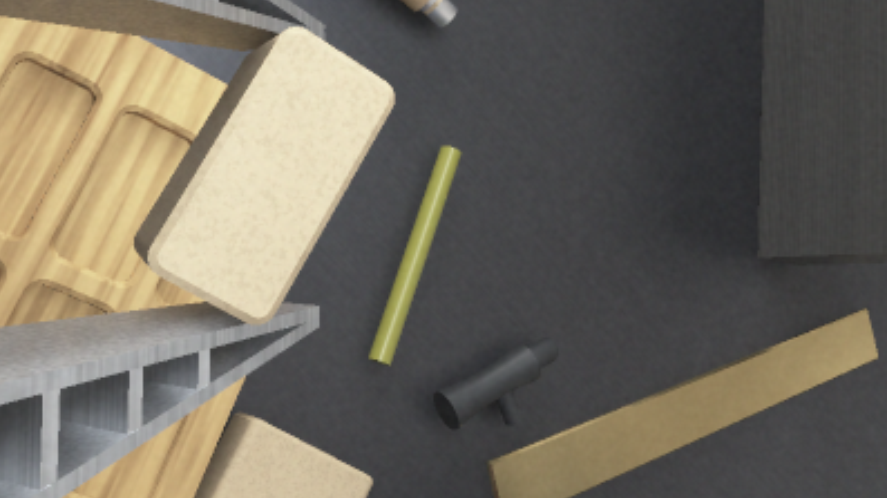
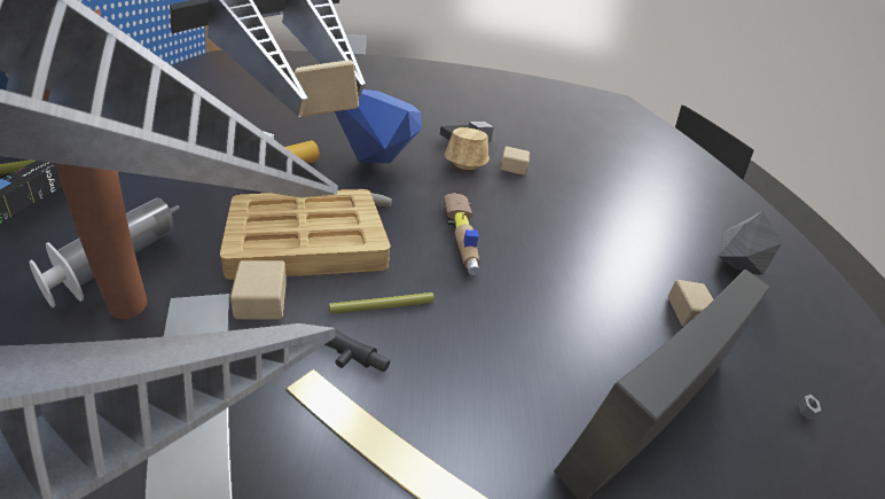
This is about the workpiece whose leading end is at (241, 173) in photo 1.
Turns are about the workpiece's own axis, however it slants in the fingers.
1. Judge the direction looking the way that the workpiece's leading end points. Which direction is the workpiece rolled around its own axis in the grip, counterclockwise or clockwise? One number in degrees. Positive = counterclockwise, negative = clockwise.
-30

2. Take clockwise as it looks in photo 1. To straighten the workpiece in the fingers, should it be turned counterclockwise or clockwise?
Counterclockwise
